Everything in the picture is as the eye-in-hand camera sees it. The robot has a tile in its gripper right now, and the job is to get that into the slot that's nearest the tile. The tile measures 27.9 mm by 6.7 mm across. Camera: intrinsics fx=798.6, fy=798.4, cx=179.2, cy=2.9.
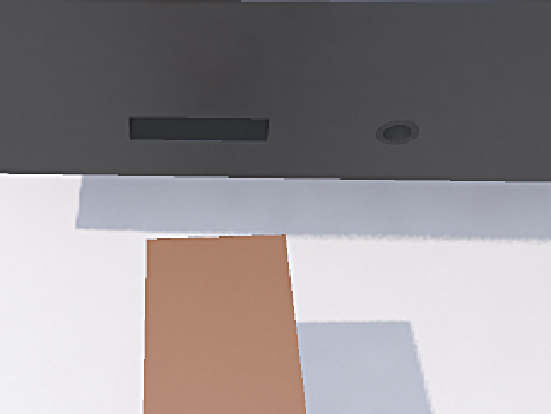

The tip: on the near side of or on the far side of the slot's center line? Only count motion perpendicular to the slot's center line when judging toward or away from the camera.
far side

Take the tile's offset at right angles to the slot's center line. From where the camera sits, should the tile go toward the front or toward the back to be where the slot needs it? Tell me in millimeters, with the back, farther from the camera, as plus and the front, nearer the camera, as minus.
-9.3 mm

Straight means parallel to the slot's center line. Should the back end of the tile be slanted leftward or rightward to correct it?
It should be slanted leftward.

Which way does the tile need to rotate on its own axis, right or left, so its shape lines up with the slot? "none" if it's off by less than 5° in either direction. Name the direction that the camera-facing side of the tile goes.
none

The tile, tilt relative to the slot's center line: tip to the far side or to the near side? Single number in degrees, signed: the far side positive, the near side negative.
2

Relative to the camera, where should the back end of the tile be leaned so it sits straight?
Away from the camera
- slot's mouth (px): (198, 130)
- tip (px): (216, 244)
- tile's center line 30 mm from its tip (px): (223, 399)
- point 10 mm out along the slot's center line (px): (198, 170)
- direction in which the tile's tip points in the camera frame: [-0.01, -0.69, 0.72]
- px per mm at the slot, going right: 4.7

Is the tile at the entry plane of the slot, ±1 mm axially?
no
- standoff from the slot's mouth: 21.6 mm
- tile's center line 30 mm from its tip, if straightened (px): (217, 401)
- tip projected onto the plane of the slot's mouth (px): (215, 154)
